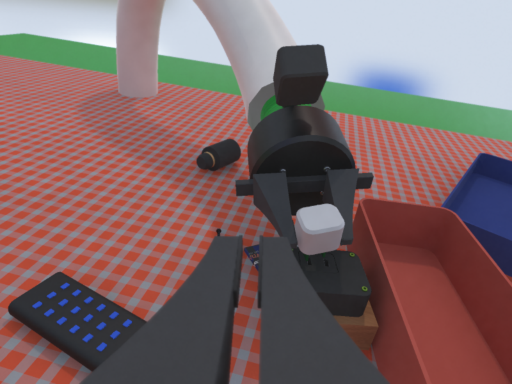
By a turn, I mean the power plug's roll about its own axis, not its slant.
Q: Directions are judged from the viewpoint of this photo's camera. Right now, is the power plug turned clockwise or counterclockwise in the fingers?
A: Counterclockwise
